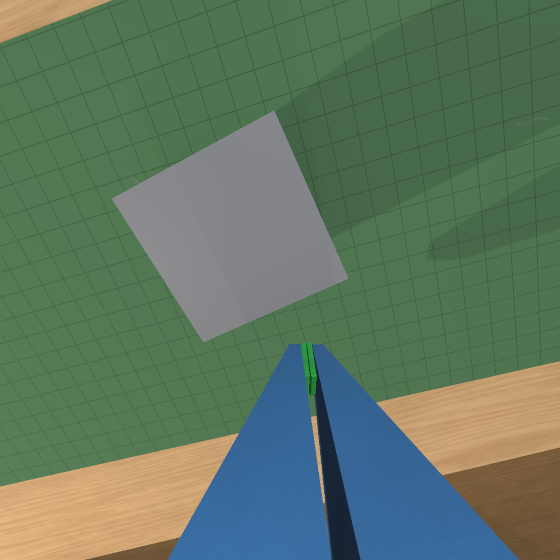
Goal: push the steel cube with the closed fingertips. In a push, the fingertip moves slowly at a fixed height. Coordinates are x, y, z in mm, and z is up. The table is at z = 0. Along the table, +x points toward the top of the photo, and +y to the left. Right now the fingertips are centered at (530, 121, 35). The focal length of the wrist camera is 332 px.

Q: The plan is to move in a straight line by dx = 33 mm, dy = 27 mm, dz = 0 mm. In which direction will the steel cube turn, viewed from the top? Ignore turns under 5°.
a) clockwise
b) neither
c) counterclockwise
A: a
